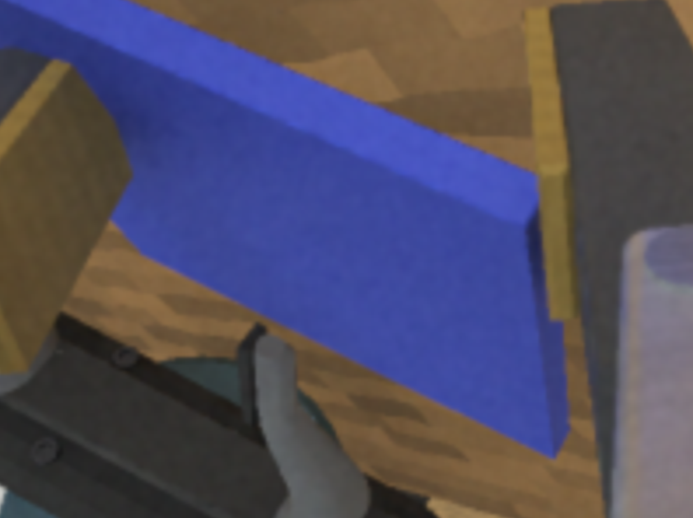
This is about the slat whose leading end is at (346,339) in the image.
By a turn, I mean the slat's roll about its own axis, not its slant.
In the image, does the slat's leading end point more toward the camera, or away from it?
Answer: Away

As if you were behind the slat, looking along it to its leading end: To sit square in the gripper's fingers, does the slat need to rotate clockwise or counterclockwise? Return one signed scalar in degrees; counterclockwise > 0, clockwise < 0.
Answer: 32

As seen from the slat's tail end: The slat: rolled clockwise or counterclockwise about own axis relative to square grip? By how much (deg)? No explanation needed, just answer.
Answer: Clockwise, 32°

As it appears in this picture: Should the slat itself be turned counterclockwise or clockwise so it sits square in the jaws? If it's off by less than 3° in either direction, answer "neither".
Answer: Counterclockwise
